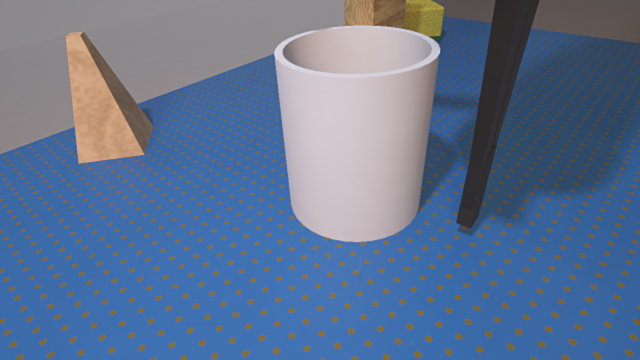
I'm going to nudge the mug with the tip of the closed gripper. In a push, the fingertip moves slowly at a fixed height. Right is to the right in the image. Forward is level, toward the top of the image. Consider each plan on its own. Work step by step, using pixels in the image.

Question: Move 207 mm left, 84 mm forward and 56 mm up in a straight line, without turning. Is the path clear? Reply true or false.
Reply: Path of the gripper's tip: (467, 219) to (95, 68)
Height above the table: 9 mm to 65 mm
After 24 mm, a finger hits the mug at (421, 129).
Answer: false

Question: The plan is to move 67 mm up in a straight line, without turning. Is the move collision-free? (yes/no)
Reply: Path of the gripper's tip: (467, 219) to (497, 93)
Height above the table: 9 mm to 75 mm
Nothing is in the way.
Answer: yes
